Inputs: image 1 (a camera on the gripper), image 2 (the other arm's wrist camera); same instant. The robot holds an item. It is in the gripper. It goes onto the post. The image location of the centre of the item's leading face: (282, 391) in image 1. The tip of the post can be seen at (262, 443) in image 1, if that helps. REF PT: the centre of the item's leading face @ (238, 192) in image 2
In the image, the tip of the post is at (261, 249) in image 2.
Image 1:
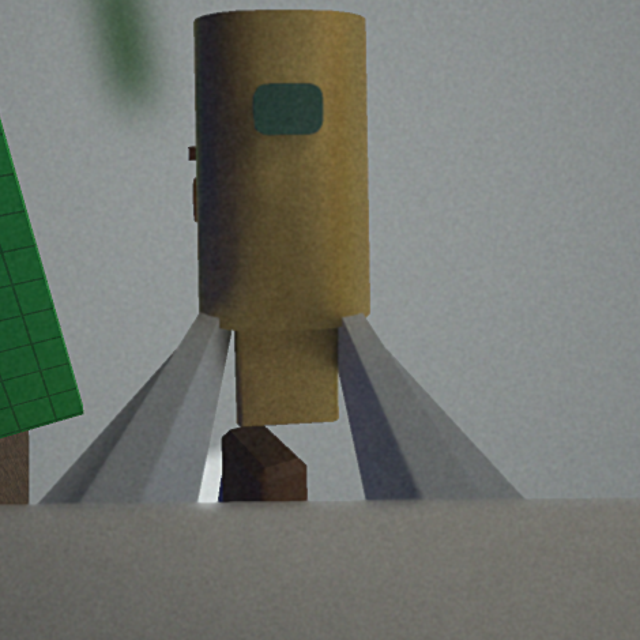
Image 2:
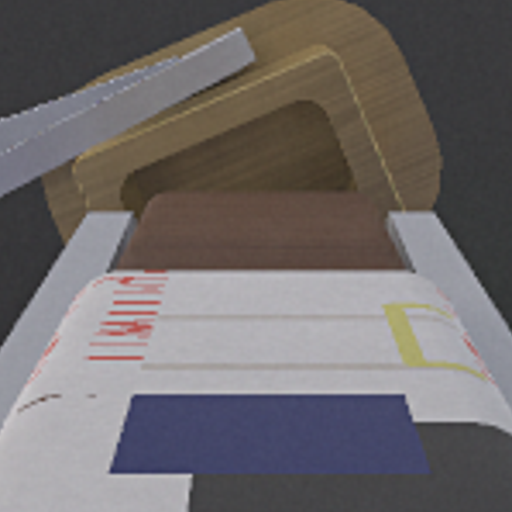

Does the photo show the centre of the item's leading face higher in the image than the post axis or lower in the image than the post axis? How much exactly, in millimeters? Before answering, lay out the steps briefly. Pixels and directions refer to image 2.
Leading end at (238, 192), post at (261, 249)
Gap along the axis ≈ 12.0 mm
Pushed straight on, it lands at (237, 210)
Its miss has a component of 39.5 px toward the top of the picture
Scale that way ≈ 10.23 px/mm
Offset = 39.5 / 10.23 = 3.9 mm
Answer: higher, 3.9 mm
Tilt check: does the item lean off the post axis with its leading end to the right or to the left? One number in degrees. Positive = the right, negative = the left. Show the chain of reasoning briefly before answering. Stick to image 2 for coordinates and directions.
Leading end at (238, 192)
50 mm back along its center line: (243, 143)
If it were straight, that would be at (244, 140)
The difference has a component of 0.5 px to the left
At about 7.22 px/mm, that's 0.5 / 7.22 = 0.1 mm
Its tail end leans asin(0.1 / 50) = 0° that way
Answer: 0
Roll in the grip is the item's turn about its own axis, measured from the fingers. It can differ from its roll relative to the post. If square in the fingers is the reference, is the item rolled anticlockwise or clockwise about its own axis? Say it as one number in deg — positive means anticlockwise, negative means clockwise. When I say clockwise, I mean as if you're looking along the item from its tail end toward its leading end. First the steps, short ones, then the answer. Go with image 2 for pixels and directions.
Across its leading end, its midline runs from (105, 249) to (372, 134)
Square in the fingers, that would run from (110, 260) to (367, 124)
So it's rolled about 4° anticlockwise
Answer: +4
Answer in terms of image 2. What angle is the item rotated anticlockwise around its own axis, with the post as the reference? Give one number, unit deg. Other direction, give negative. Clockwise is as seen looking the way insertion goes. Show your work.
Across its leading end, its midline runs from (105, 249) to (372, 134)
Matched to the post, that would run from (93, 192) to (384, 192)
So it's rolled about 23° clockwise
Answer: -23
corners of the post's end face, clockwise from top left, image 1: (229, 429), (259, 421), (298, 458), (265, 468)
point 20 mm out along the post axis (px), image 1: (261, 355)
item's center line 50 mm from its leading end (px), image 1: (278, 161)
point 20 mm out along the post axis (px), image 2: (261, 216)
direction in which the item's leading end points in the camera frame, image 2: [0.00, 0.03, -1.00]
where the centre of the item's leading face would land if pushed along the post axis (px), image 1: (282, 443)
